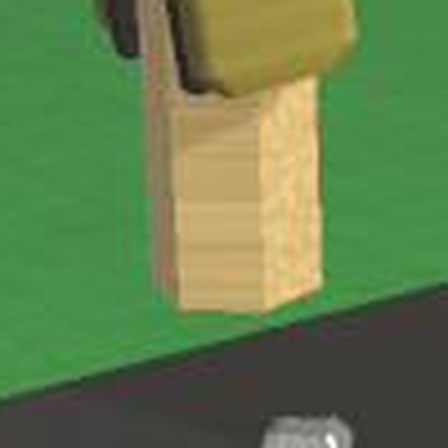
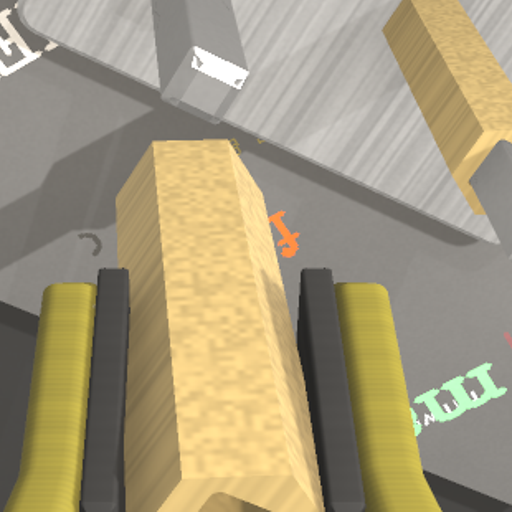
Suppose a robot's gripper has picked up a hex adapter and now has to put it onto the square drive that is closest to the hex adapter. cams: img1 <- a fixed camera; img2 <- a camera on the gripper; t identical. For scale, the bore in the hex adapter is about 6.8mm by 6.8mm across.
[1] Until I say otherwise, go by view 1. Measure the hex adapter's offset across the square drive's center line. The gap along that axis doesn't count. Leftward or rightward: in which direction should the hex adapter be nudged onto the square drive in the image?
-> Rightward
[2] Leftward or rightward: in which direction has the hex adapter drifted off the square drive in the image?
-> Leftward
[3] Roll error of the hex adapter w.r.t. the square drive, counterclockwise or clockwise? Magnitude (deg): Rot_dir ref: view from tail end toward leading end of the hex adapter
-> clockwise, 1°
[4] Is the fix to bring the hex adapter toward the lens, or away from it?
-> Toward the lens, 1 mm.
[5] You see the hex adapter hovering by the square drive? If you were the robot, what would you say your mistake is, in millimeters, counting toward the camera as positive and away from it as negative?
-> -1 mm
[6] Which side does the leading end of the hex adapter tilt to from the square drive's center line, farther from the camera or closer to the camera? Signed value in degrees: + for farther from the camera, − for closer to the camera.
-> 0
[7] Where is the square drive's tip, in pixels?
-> [304, 426]
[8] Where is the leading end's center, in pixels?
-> [236, 288]
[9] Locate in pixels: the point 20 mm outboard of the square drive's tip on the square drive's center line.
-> [295, 169]
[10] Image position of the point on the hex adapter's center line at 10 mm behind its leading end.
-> [230, 157]
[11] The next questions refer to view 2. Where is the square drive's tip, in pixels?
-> [206, 93]
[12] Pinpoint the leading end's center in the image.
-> [189, 193]
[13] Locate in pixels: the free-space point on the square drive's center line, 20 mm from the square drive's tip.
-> [226, 211]
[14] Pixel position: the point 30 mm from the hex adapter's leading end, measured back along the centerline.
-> [220, 438]
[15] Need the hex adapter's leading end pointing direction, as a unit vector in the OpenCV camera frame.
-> [-0.06, -0.45, 0.89]
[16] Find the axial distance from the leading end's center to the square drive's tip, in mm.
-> 11 mm
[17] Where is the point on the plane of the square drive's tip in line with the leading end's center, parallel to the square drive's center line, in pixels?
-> [181, 131]
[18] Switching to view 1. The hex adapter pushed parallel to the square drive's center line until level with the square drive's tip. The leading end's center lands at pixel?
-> [242, 425]
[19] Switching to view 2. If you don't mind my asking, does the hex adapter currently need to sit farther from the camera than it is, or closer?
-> closer
